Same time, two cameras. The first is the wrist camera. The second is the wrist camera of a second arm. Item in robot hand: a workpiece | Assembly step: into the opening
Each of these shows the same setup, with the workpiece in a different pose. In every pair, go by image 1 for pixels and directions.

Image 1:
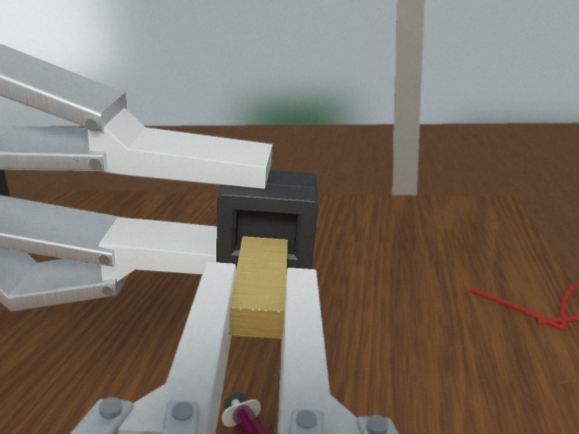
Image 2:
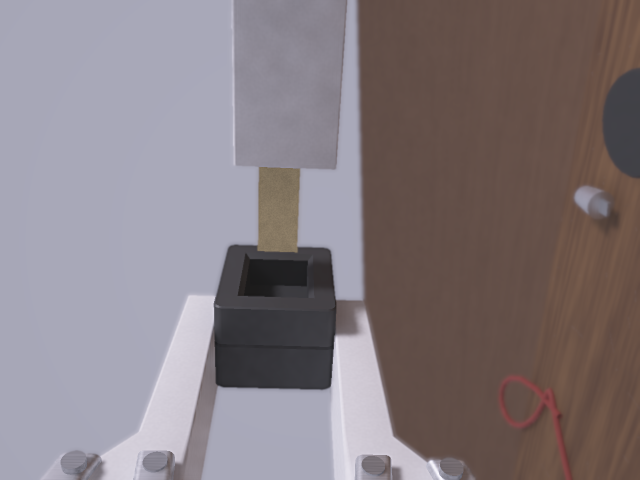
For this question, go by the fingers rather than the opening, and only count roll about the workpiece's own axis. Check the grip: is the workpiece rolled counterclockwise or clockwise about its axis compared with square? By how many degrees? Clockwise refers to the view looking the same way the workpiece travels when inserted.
0 degrees
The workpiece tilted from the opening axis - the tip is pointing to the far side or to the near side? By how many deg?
0 degrees
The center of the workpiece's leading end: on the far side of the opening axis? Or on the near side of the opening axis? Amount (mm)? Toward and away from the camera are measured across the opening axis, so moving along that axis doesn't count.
0.0 mm
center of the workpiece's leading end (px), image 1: (264, 250)

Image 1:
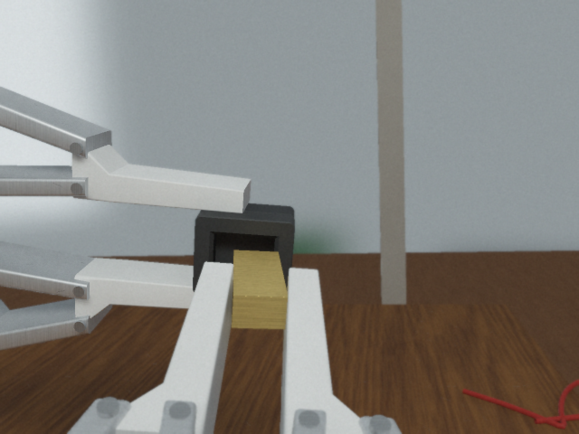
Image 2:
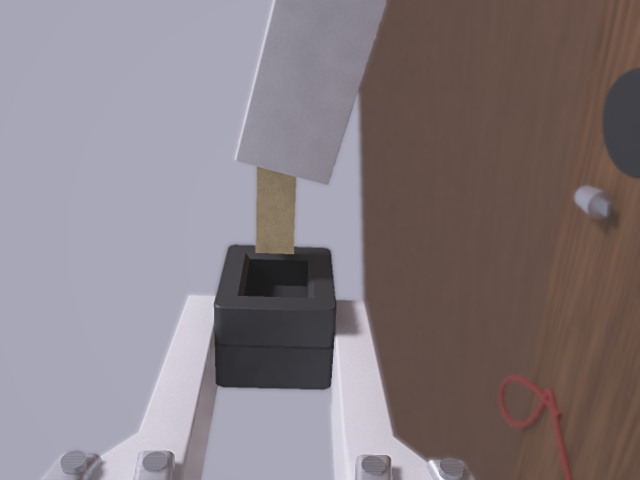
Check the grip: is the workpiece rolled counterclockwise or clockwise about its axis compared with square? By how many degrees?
0 degrees
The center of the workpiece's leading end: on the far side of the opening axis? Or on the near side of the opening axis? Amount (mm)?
near side, 1.5 mm
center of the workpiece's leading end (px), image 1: (255, 264)

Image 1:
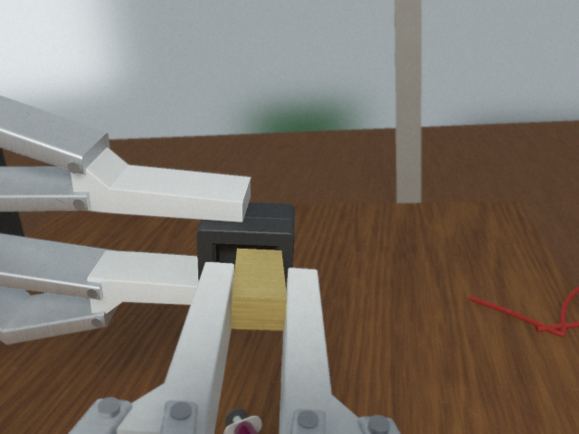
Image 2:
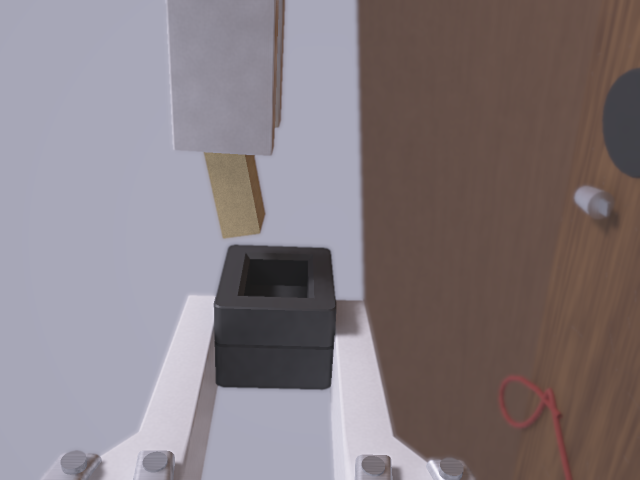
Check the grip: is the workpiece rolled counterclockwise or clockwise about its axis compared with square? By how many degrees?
0 degrees
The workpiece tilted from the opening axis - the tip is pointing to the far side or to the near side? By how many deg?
far side, 11 degrees
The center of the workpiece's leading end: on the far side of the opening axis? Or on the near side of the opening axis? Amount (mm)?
near side, 9.9 mm
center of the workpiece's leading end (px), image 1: (258, 262)
